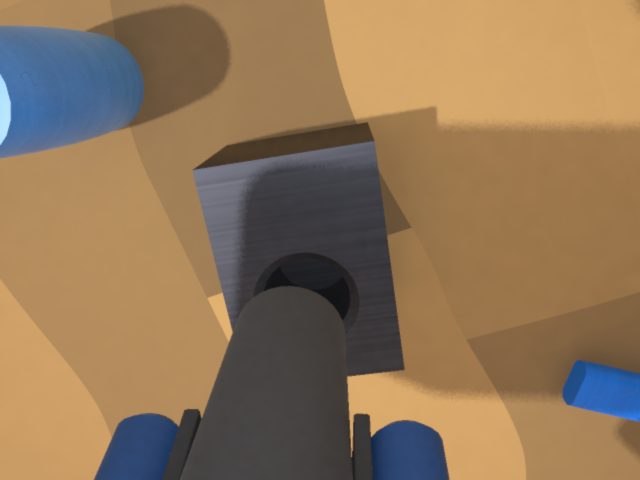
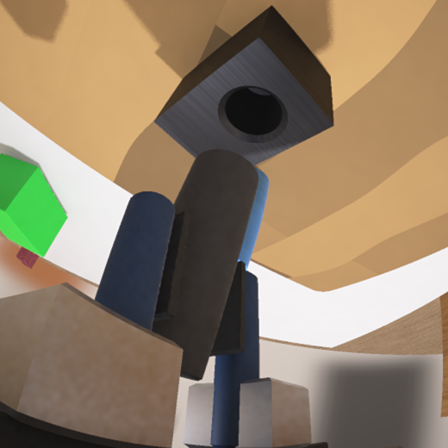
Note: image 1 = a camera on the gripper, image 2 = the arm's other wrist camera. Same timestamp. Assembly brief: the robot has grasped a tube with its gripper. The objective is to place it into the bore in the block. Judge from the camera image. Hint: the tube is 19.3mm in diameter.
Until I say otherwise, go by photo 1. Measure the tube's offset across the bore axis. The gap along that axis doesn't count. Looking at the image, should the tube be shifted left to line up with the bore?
No
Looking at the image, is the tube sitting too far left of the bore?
Yes
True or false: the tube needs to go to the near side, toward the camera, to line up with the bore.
False
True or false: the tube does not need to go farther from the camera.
False
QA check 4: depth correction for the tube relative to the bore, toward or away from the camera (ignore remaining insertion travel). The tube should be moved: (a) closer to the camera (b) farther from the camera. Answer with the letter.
b
